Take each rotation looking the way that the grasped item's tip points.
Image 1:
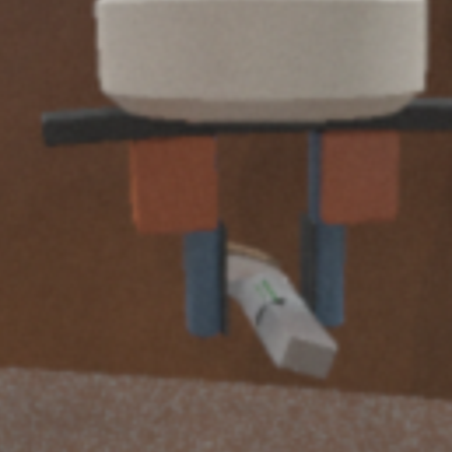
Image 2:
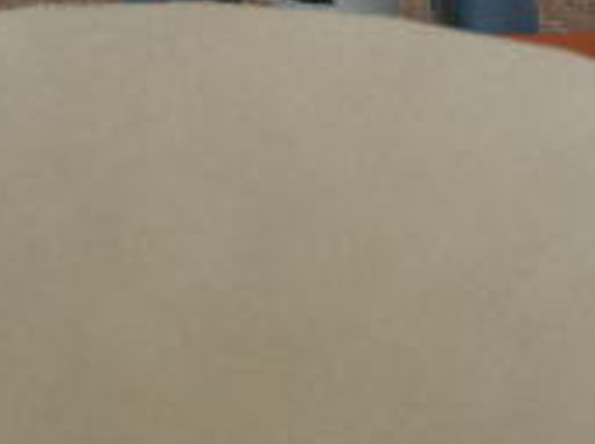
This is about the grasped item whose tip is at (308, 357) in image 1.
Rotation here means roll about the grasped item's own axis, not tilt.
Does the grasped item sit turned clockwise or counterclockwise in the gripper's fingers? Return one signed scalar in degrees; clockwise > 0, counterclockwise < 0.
-20
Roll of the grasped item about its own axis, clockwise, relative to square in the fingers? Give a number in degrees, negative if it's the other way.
-20
